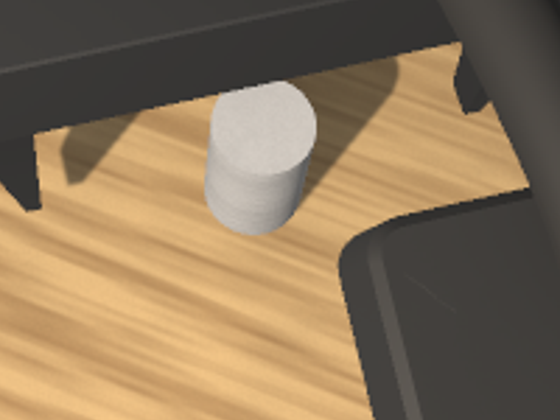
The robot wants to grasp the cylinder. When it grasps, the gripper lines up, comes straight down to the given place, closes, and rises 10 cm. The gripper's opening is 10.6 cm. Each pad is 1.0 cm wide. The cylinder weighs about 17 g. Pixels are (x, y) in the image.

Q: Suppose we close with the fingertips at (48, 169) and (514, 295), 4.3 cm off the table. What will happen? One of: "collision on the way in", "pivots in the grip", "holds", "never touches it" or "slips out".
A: never touches it
